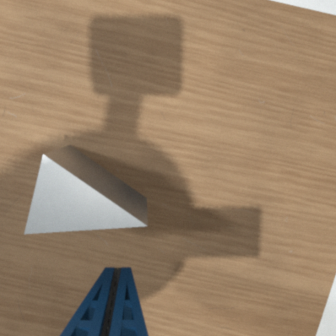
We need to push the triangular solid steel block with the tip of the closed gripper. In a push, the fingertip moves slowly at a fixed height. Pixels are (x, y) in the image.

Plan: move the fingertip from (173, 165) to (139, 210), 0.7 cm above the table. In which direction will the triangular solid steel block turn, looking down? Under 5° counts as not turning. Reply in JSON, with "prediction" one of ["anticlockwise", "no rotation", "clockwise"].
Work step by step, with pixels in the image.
In the image, it goes mostly down.
The center of mass is at (82, 192). Projected to the push's height, it's at (88, 185).
The push's line passes right of the center of mass.
Pushing down, right of the center of mass, turns it clockwise.
Answer: {"prediction": "clockwise"}
